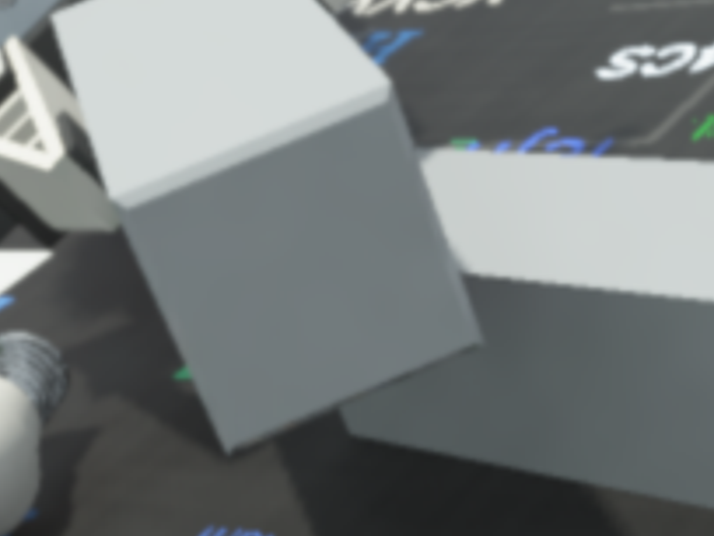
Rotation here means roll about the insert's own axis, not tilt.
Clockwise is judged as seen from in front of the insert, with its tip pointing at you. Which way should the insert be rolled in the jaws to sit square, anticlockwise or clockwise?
Anticlockwise
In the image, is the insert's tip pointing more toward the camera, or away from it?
Toward
